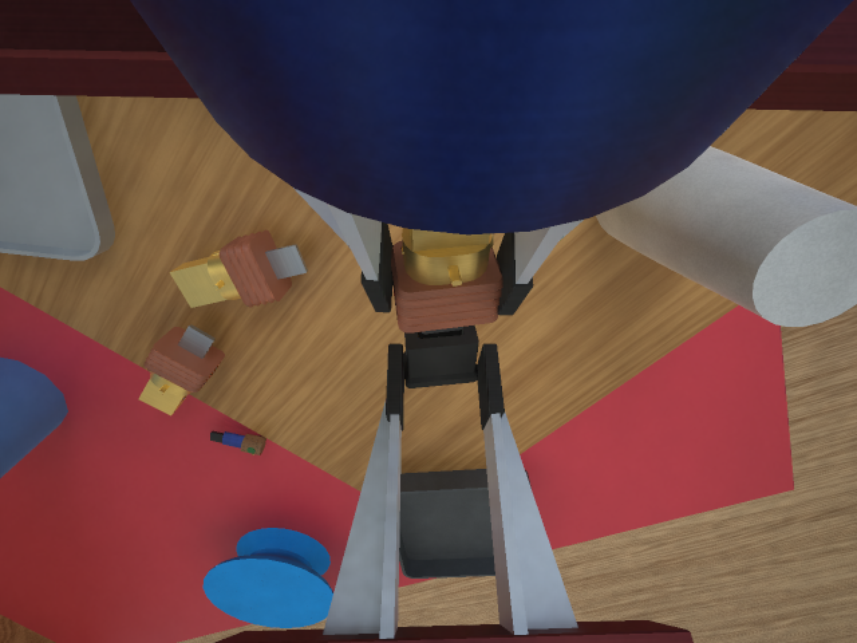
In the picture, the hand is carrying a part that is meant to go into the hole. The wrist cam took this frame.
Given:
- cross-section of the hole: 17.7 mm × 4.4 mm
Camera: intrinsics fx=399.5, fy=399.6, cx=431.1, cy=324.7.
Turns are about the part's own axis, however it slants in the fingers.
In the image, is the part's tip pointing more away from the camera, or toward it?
away
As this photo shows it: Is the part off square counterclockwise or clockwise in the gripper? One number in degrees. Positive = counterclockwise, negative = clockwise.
10.7
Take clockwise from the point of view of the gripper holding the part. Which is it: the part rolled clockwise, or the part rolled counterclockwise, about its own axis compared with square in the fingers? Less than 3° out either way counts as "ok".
counterclockwise
